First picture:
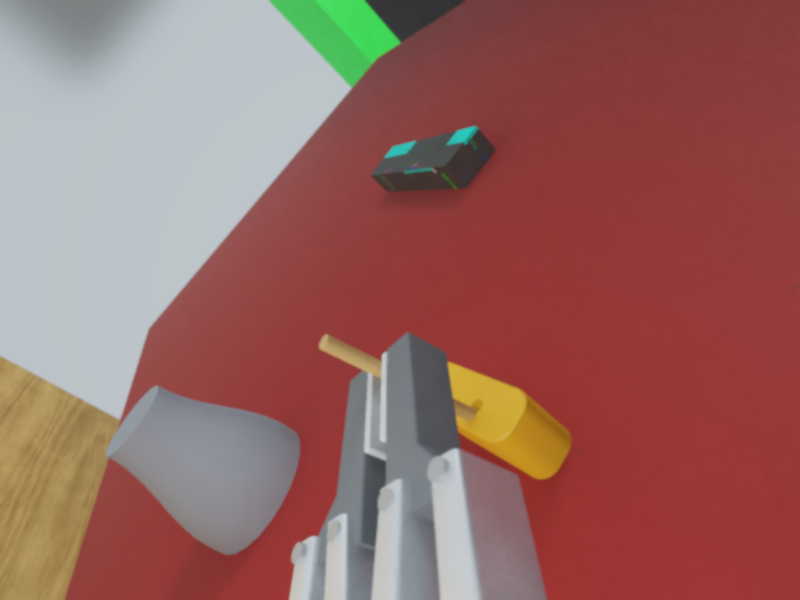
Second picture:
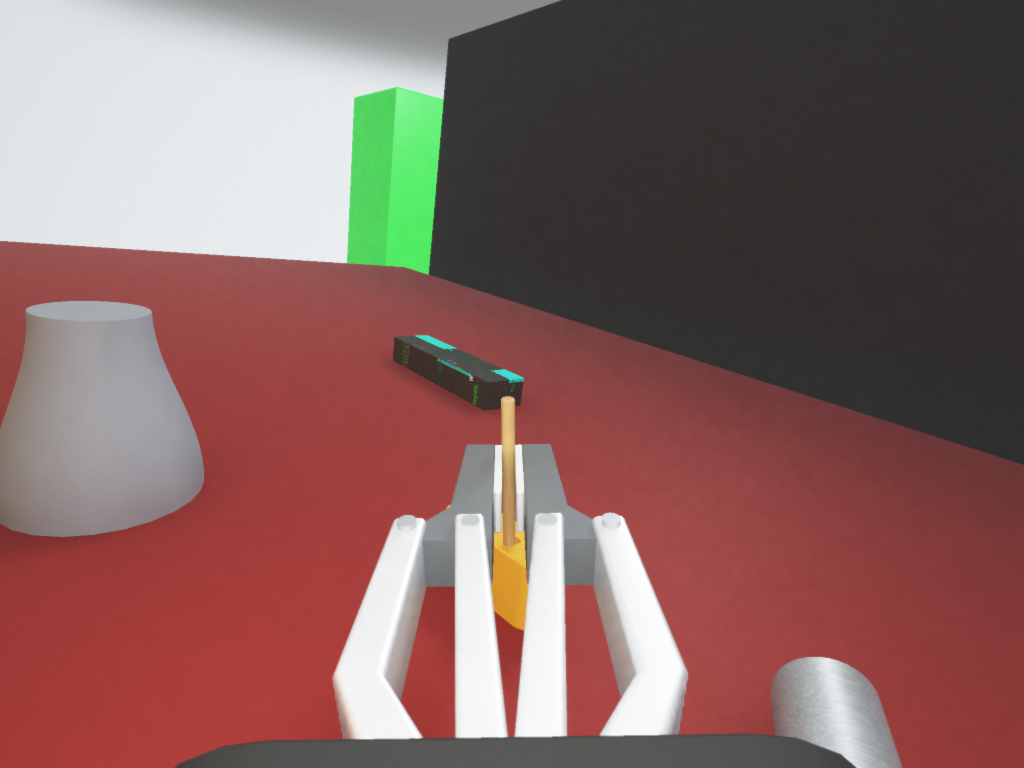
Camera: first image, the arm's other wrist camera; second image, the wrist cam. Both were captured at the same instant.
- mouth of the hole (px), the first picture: (476, 405)
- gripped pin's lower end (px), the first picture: (472, 415)
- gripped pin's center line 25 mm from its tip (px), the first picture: (406, 382)
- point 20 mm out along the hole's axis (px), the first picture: (432, 370)
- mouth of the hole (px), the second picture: (513, 540)
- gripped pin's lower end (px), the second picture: (509, 543)
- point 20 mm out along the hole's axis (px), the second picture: (521, 486)
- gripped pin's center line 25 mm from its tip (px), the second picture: (508, 477)
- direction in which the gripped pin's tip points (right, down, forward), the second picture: [0.01, 0.93, 0.37]
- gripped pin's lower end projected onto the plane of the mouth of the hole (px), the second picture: (509, 544)
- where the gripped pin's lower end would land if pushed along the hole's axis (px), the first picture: (473, 415)
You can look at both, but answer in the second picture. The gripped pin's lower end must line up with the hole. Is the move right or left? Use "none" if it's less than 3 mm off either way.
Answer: none
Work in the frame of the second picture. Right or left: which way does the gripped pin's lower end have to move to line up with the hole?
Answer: right
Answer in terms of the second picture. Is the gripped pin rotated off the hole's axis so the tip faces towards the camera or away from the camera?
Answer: away
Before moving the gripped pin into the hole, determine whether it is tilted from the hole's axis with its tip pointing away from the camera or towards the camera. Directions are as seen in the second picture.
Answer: away
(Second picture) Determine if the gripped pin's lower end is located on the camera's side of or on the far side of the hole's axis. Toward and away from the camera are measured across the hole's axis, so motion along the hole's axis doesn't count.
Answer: camera's side
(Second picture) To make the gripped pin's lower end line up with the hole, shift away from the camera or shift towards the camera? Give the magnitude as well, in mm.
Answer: 3.0 mm away
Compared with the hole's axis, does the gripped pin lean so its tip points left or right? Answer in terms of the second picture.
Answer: right
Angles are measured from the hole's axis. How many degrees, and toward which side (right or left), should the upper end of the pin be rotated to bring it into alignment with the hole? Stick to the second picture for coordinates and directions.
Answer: 7° to the right
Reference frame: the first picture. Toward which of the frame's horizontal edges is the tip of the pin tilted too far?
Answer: Toward the top edge
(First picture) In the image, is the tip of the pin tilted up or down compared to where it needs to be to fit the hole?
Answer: up
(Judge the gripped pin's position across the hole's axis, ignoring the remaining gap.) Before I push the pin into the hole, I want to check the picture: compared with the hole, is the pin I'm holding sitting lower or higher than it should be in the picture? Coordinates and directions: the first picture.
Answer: lower
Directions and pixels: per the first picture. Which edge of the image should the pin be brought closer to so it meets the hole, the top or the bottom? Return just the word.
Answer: top
